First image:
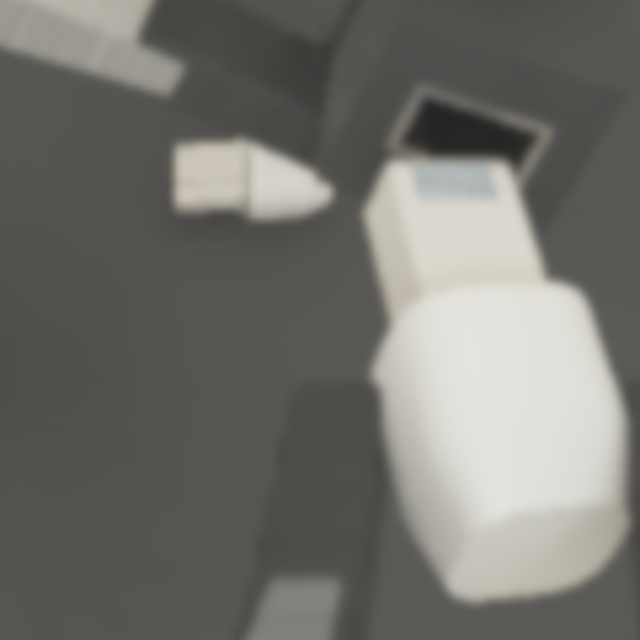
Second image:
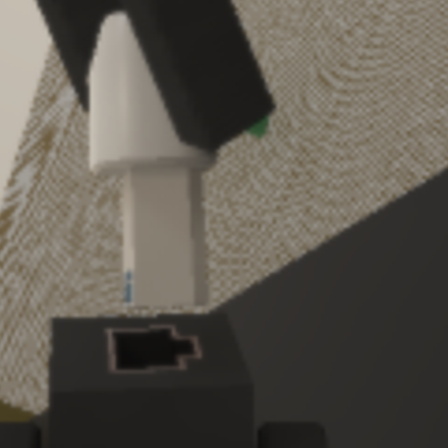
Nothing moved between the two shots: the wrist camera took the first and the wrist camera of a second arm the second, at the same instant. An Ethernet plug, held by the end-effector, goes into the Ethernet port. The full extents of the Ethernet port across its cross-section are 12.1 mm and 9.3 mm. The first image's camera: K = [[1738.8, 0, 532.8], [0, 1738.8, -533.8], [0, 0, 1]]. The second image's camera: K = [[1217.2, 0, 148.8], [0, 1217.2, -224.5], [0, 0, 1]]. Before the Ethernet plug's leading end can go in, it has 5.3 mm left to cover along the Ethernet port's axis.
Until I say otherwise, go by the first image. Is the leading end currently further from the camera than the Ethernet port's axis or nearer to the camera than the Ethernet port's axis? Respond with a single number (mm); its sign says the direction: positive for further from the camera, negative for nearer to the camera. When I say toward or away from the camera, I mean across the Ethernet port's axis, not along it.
0.5
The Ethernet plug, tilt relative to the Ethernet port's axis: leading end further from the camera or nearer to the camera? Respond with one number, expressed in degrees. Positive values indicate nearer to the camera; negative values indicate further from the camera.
5.7
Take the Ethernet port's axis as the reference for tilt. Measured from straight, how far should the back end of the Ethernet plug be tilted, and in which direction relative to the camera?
5.7°, toward the camera
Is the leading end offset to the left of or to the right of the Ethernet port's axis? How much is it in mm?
Left, 2.8 mm
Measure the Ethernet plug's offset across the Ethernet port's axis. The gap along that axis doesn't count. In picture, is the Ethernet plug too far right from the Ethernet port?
No
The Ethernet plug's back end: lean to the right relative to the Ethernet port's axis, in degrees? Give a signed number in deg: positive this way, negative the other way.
17.1
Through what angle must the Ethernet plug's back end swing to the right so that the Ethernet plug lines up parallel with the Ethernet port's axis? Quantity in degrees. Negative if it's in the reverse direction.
-17.1
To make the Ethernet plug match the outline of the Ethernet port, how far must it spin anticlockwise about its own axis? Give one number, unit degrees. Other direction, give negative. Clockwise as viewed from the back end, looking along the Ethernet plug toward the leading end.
-3.3
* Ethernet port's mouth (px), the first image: (469, 138)
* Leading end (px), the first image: (436, 186)
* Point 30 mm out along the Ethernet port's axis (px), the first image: (454, 435)
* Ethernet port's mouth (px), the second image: (144, 348)
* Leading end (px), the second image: (158, 308)
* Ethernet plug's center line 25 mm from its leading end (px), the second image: (149, 85)
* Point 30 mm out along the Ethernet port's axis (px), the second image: (143, 85)
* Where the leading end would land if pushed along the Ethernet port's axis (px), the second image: (158, 356)
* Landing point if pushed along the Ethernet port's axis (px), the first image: (439, 141)
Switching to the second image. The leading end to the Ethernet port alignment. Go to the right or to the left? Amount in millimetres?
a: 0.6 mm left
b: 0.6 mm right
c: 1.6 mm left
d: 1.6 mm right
c
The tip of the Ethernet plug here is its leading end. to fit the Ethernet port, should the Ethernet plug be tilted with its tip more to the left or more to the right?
left
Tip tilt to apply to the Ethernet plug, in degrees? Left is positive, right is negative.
+1.8°
